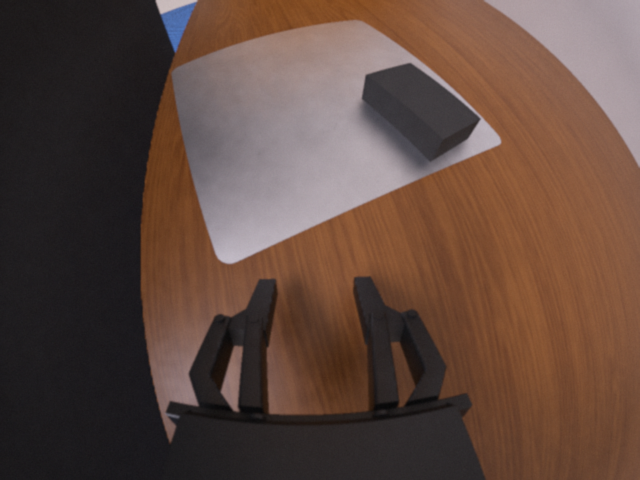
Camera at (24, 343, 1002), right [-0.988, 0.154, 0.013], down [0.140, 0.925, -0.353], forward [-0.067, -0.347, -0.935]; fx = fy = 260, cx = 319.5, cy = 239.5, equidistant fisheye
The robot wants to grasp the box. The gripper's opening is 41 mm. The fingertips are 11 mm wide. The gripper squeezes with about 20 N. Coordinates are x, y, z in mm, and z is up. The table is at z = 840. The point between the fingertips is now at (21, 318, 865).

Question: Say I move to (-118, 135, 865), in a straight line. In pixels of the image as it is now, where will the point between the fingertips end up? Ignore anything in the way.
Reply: (426, 76)

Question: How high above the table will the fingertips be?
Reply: 25 mm

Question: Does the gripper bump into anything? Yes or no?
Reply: Yes

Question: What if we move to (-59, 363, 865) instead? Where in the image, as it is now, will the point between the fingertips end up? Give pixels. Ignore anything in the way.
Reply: (463, 335)
